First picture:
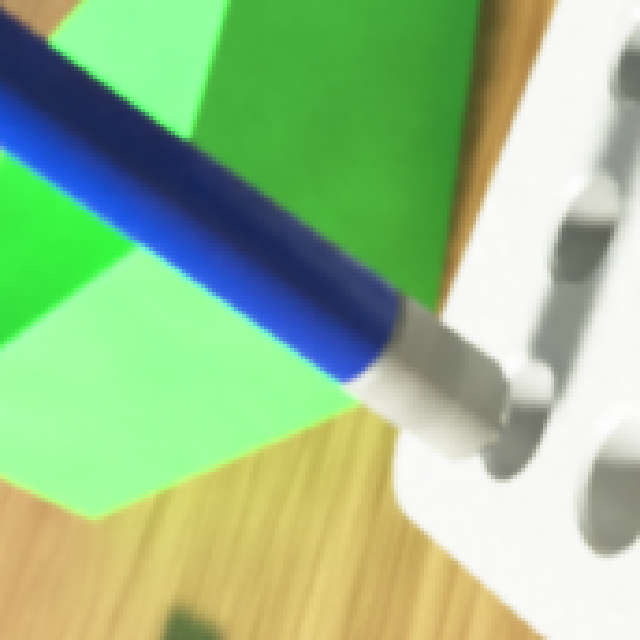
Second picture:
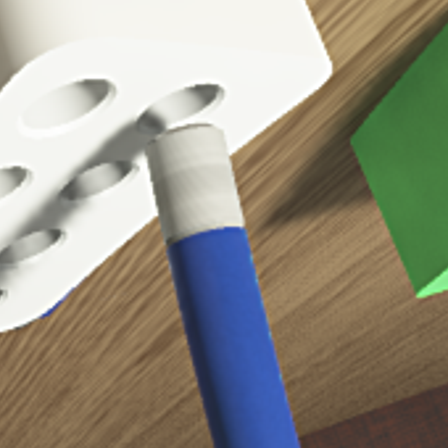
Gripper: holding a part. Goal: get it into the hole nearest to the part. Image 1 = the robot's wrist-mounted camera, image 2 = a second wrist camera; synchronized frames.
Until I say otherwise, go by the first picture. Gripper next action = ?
Swing the part's tail end 8° toward the bottom of the picture and 4° further from the camera, pivoting on its leading end. Move the part 1.4 mm toward the top of the picture and 2.8 mm further from the camera. Then slide it straight in.
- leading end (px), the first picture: (479, 414)
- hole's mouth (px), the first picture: (514, 414)
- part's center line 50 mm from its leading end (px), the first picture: (75, 129)
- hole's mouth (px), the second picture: (180, 109)
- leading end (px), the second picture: (183, 136)
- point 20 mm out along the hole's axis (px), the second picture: (230, 237)
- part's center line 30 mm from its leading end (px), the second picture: (232, 352)
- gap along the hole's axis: 5.1 mm
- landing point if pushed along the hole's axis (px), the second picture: (170, 104)
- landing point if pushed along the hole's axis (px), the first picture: (523, 436)
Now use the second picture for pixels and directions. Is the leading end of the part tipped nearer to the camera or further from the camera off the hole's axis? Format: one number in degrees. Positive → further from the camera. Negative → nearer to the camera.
-3
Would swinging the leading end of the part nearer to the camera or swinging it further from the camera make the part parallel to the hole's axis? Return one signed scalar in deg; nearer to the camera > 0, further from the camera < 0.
-3
